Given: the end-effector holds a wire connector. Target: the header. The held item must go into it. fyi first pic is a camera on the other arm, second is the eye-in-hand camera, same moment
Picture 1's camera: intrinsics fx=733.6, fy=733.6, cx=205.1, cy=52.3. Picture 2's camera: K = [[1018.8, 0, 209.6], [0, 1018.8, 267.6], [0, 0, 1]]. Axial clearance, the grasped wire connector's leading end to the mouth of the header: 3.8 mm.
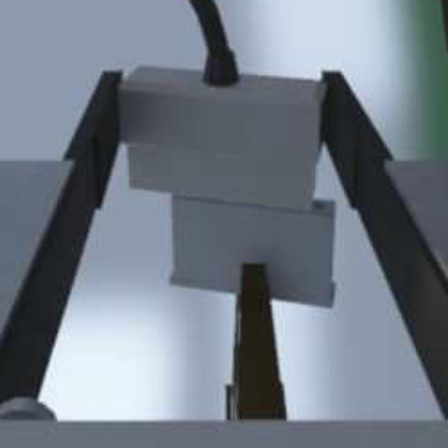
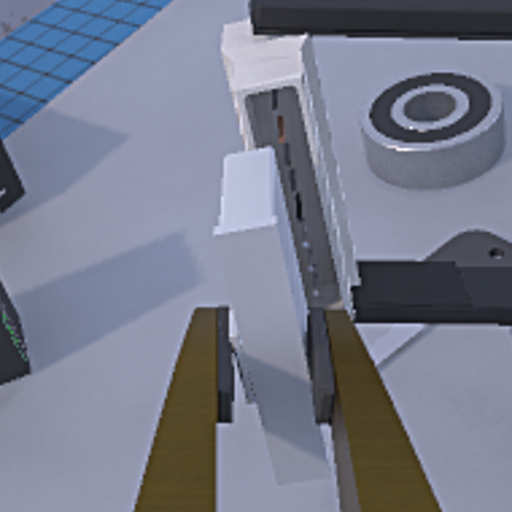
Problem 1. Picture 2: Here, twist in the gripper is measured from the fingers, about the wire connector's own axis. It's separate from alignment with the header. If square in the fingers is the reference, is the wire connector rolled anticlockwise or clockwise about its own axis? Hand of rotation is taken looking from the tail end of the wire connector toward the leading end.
Anticlockwise

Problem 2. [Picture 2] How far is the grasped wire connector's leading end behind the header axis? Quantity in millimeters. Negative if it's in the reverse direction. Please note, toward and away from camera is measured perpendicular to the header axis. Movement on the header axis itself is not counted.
+6.6

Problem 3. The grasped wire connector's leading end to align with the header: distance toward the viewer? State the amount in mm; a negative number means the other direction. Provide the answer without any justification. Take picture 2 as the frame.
+6.6
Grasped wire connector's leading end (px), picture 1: [252, 198]
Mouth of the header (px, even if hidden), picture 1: [222, 189]
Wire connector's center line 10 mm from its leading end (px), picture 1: [252, 237]
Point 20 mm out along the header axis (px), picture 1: [222, 268]
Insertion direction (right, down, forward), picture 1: [-0.01, -0.95, -0.32]
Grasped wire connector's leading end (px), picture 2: [274, 266]
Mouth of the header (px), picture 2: [297, 211]
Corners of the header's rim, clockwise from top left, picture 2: [242, 95], [296, 84], [345, 315], [298, 323]
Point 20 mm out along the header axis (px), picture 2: [302, 286]
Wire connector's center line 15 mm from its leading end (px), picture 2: [275, 326]
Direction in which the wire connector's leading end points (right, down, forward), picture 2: [0.04, -0.51, 0.86]
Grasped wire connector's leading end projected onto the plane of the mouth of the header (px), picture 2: [274, 253]
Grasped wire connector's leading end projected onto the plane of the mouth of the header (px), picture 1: [252, 183]

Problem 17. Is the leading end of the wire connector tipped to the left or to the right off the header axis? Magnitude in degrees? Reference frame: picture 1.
0°
